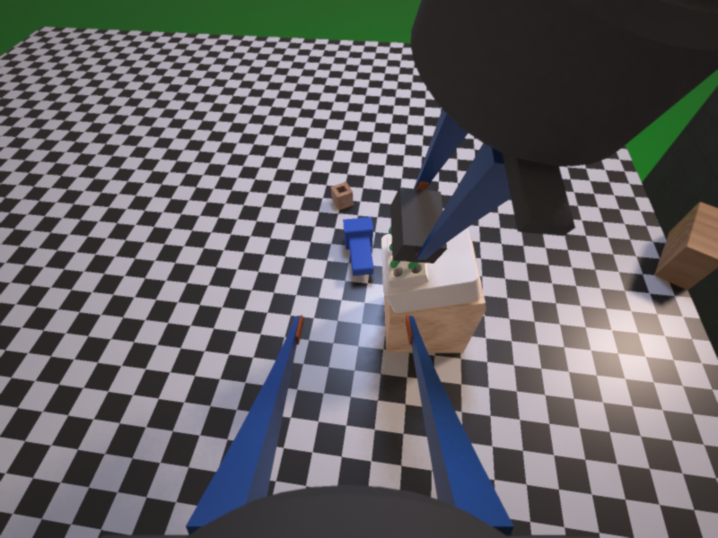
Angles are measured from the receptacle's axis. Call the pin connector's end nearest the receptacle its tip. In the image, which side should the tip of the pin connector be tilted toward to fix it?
Right

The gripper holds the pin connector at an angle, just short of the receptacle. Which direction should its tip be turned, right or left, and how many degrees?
Right, 25.4 degrees

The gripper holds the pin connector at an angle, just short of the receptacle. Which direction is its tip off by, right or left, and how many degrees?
Left, 25.4 degrees

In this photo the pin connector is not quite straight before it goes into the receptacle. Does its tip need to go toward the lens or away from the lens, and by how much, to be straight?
Toward the lens, 19.8°

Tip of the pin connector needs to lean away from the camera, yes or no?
No

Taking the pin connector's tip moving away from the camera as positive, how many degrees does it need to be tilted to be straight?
-19.8°
